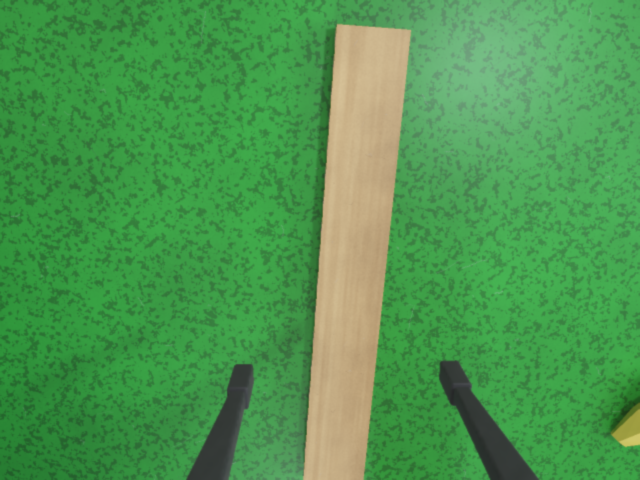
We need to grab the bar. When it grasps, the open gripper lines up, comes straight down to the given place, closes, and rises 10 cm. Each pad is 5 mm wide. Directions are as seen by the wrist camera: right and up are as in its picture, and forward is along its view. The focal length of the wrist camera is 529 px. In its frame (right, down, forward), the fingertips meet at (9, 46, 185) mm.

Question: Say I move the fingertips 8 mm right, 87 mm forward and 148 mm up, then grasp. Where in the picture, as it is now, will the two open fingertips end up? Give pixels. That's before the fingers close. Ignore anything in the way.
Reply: (289, 43) and (416, 42)

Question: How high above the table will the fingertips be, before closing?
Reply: 4 mm

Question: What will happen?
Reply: It's held firmly, and lifts cleanly.

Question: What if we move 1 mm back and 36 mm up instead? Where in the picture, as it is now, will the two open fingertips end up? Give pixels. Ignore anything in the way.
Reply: (253, 272) and (439, 269)

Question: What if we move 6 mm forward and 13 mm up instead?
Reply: (255, 333) and (435, 330)

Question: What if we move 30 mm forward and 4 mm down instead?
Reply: (263, 364) and (422, 361)

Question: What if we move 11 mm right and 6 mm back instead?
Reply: (284, 378) and (476, 374)

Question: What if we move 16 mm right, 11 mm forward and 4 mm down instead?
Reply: (301, 377) and (475, 374)

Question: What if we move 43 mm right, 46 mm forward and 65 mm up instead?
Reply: (365, 198) and (514, 195)

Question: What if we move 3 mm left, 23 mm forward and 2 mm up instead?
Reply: (253, 354) and (417, 351)
